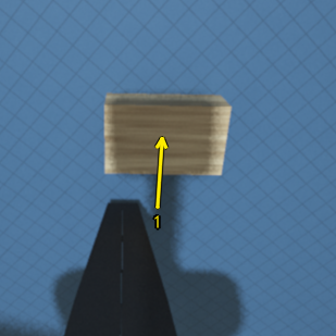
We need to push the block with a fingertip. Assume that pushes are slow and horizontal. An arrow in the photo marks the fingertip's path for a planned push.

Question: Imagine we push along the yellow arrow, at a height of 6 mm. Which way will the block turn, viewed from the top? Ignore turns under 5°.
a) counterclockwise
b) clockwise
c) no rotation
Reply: c
